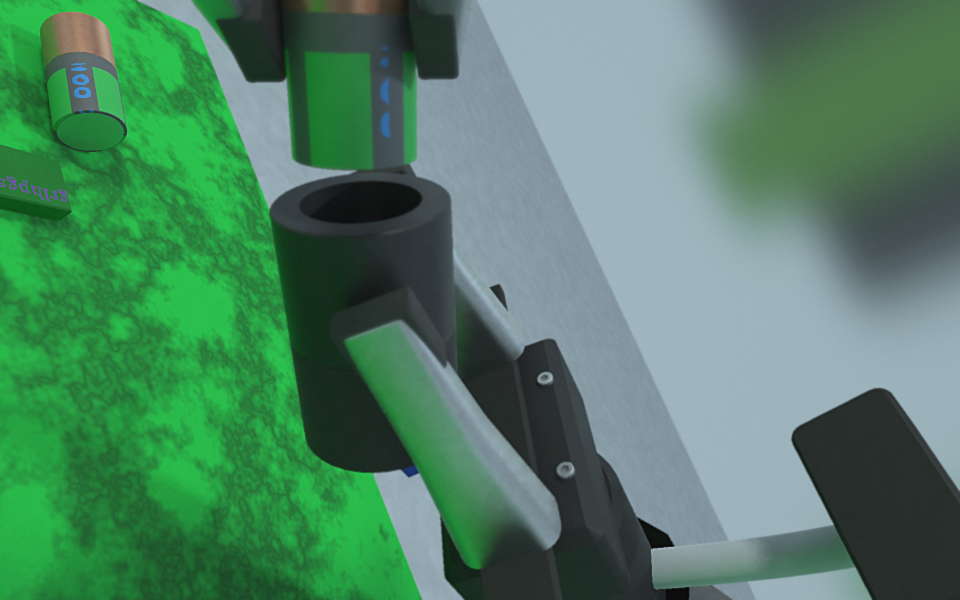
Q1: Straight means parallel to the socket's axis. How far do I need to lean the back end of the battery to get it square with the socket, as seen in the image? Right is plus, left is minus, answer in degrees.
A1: -3°

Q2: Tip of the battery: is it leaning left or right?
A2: Left.

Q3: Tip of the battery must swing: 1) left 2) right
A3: 2

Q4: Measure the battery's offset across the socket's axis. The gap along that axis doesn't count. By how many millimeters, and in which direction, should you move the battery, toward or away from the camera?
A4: 3.5 mm away from the camera

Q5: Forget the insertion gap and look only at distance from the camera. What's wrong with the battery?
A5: Too close to the camera.

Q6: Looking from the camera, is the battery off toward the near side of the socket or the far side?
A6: Near side

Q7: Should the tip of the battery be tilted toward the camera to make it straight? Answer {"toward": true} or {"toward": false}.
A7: {"toward": false}

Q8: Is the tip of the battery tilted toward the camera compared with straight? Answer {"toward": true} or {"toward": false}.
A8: {"toward": true}

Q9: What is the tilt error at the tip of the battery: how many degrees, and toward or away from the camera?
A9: 5° toward the camera
